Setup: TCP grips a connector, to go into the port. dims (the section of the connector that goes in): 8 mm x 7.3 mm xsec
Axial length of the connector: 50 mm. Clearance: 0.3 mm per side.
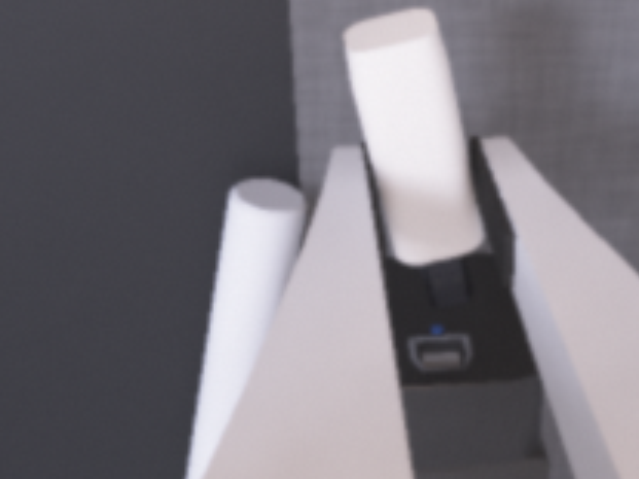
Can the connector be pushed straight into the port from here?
Not yet. Tilt the connector's back end 11° right and 4° to the far side, pivoting on its leading end. Shift the connector 1.7 mm left and 7.6 mm to the near side. Then push it straight in.
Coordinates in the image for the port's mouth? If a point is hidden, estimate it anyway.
[440, 353]
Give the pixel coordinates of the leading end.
[450, 295]
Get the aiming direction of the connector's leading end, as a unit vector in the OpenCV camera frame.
[0.22, 0.80, 0.55]
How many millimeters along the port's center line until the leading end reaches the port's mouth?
7.0 mm
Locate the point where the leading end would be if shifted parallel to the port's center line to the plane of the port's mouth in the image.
[450, 327]
